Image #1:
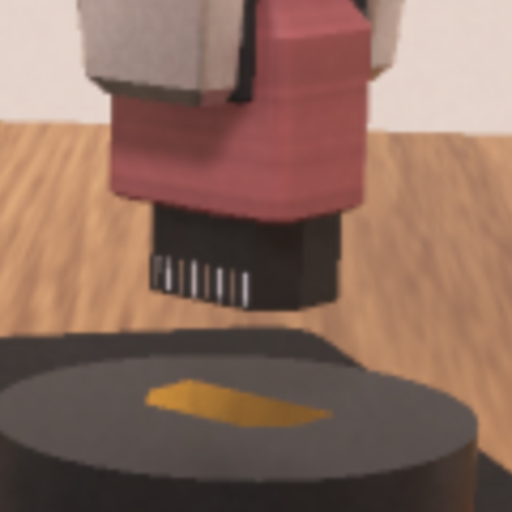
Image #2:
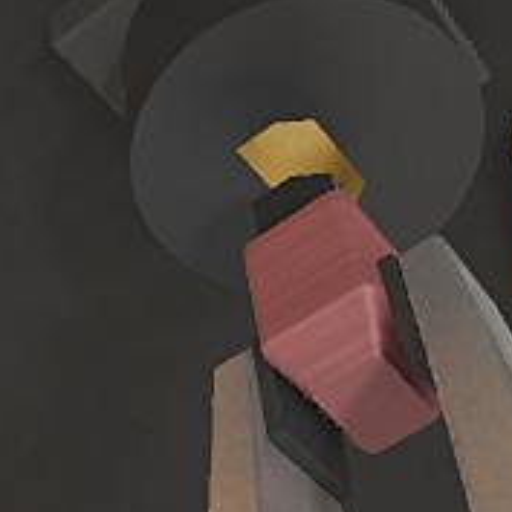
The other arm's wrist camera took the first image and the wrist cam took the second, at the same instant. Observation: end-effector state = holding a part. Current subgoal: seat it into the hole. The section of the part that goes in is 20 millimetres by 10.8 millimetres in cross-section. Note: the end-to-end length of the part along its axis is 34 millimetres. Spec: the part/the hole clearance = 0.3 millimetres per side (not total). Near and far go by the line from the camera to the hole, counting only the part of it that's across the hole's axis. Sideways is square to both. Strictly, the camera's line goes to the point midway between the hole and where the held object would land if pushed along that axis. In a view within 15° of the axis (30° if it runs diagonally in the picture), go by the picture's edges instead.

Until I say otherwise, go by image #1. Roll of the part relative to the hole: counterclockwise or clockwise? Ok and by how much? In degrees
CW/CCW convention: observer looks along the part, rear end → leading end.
0°
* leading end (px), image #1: [232, 294]
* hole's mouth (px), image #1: [229, 405]
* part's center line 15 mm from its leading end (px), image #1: [237, 152]
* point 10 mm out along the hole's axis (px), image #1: [231, 314]
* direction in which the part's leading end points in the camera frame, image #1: [-0.02, 0.94, 0.35]
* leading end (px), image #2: [323, 224]
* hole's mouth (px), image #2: [308, 173]
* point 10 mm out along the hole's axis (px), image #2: [320, 215]
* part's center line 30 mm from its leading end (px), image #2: [368, 380]
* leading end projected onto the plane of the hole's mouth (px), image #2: [308, 173]
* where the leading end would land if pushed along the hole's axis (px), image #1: [229, 405]

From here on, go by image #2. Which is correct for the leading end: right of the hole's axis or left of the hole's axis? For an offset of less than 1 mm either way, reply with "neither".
neither
